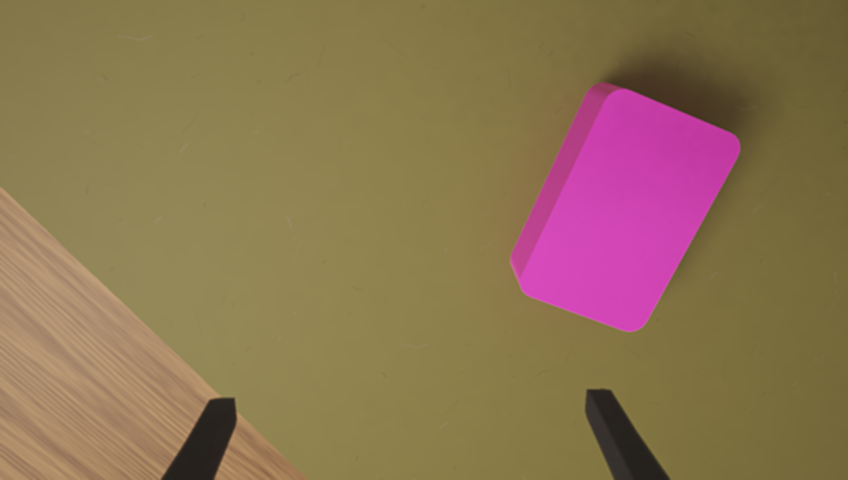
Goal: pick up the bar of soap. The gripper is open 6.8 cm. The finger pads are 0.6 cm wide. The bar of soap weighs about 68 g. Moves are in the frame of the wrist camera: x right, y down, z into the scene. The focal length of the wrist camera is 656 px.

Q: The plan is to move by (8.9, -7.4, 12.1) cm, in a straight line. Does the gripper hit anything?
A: Yes.

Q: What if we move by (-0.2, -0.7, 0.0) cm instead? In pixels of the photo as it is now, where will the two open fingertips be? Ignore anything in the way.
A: (225, 373) and (574, 365)

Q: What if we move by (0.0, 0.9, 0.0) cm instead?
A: (236, 456) and (585, 447)

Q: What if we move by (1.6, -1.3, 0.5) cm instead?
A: (323, 336) and (658, 328)
